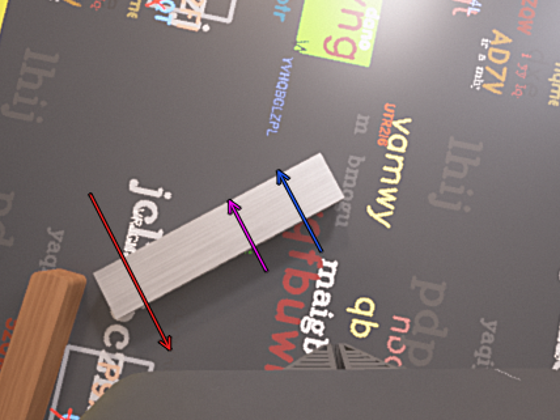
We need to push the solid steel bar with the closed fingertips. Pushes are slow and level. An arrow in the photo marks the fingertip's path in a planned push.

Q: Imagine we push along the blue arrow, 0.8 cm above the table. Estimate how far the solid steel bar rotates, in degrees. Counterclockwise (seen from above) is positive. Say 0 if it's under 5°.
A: 27

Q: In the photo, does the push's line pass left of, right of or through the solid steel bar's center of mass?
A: Right of it

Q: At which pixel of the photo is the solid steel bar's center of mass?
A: [224, 235]

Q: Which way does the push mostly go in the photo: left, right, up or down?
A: up
